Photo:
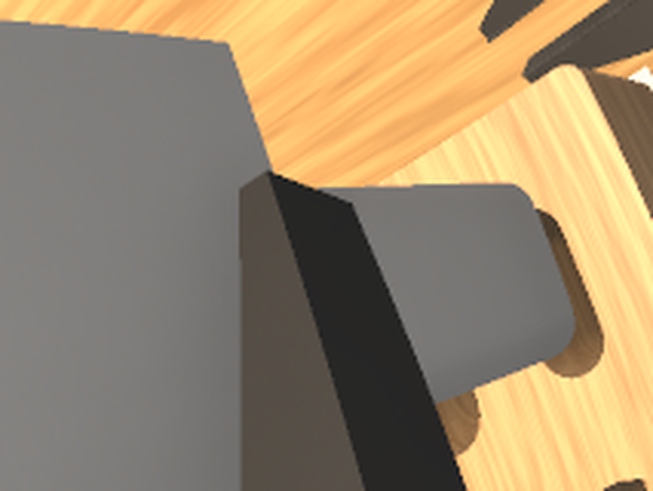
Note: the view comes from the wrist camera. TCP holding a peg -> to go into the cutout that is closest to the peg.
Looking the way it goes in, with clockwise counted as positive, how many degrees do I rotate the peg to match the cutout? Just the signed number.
-2
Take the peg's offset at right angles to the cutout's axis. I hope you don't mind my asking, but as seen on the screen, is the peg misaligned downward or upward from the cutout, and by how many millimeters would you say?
Upward, 6.4 mm
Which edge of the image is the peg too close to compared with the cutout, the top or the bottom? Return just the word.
top
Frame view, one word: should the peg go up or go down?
down
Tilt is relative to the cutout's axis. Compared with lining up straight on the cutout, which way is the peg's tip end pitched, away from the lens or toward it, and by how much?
Toward the lens, 2°
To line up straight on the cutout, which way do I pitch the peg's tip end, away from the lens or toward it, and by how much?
Away from the lens, 2°
